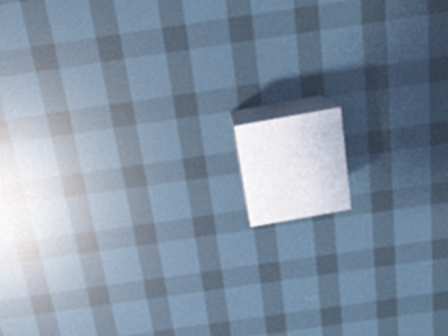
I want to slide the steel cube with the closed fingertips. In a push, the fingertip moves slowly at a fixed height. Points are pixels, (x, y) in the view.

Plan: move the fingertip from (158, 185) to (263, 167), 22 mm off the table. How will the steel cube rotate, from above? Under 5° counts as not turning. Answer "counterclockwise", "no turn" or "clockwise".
no turn
